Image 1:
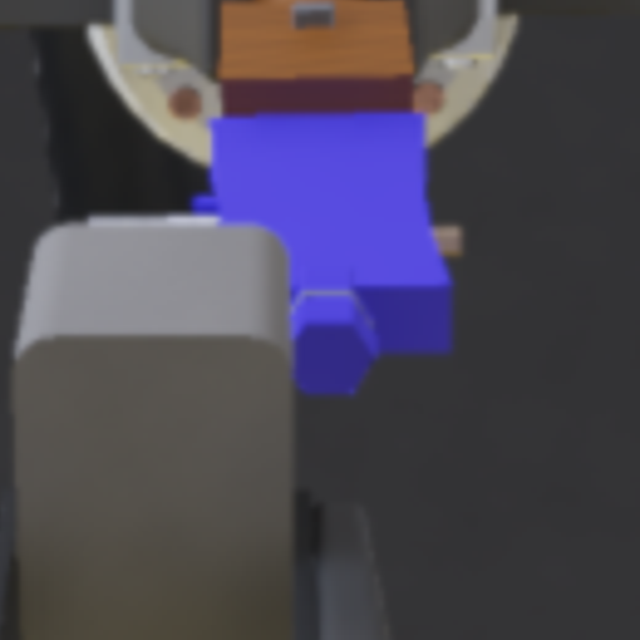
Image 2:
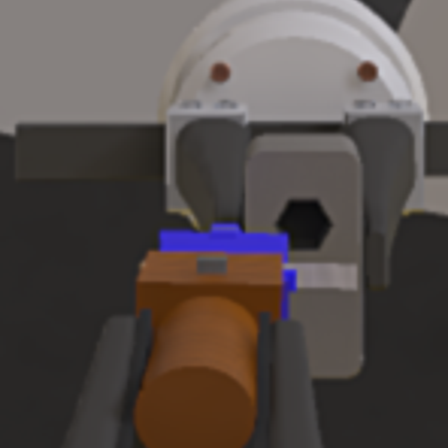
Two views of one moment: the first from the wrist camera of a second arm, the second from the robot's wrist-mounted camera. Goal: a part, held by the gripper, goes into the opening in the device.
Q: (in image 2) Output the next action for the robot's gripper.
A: Shift the part 11 mm right and 2 mm up in the image. Then guide it straight in.
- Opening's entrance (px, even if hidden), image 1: [163, 372]
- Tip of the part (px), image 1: [328, 358]
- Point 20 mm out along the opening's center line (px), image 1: [172, 242]
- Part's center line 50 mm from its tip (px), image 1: [315, 83]
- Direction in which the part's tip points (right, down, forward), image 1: [0.00, 0.32, -0.95]
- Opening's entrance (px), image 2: [303, 224]
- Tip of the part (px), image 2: [224, 244]
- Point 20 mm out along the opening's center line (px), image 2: [305, 251]
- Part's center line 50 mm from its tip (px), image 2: [210, 329]
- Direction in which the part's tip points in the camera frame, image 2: [-0.01, 0.00, 1.00]
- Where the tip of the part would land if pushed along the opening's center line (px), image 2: [226, 237]
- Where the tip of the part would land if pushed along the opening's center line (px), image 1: [330, 395]

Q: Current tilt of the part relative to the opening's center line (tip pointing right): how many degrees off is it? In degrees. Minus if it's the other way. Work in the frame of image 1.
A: 0
